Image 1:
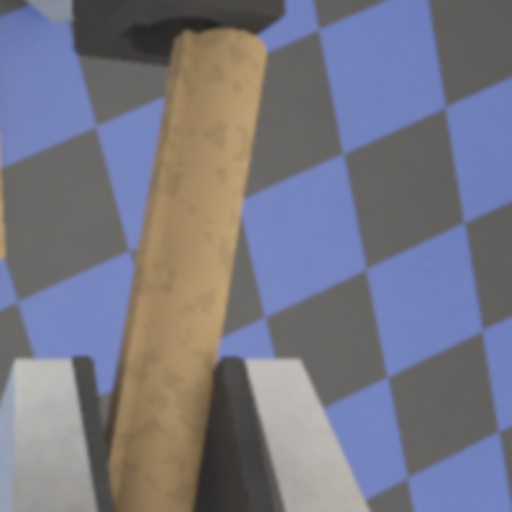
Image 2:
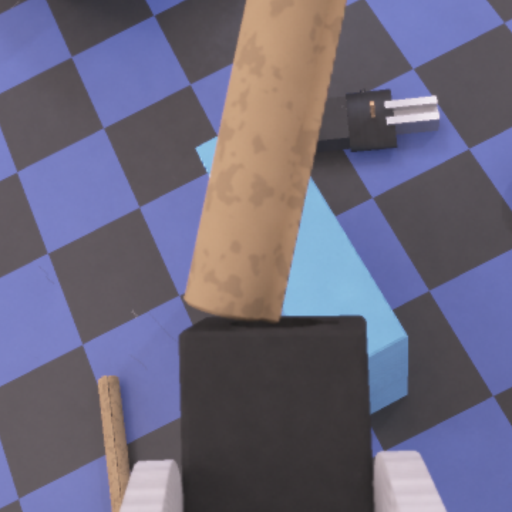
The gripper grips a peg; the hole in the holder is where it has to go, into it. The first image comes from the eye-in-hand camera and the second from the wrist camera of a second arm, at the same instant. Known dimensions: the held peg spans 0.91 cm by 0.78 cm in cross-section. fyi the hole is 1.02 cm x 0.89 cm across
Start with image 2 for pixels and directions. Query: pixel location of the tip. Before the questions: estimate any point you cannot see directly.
(224, 310)
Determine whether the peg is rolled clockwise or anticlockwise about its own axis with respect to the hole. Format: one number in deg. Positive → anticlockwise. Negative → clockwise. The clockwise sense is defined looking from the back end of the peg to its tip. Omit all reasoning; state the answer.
1
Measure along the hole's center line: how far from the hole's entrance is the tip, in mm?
1.4 mm
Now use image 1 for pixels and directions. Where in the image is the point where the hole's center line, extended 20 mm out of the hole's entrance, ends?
(182, 230)
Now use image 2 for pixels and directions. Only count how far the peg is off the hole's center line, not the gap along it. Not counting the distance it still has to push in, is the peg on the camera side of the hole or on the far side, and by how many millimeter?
On the camera side, 0.8 mm.
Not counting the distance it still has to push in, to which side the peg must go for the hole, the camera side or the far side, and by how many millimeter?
To the far side, 0.8 mm.
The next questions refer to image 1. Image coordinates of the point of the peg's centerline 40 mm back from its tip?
(161, 426)
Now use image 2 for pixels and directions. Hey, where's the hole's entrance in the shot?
(277, 322)
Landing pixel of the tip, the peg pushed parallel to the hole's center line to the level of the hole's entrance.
(224, 324)
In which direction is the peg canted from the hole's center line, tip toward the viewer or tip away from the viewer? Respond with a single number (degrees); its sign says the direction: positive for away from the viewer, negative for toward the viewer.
4
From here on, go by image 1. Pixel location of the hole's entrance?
(176, 36)
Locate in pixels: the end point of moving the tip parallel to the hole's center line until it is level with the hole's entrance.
(225, 36)
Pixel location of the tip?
(225, 49)
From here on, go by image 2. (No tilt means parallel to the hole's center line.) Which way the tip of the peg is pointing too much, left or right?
It points too much to the left.
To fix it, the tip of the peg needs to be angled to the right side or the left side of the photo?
It needs to be angled to the right side.
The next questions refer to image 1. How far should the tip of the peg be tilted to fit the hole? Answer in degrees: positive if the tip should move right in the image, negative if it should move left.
-10°
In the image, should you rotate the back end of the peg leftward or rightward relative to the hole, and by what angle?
Rightward, 10°
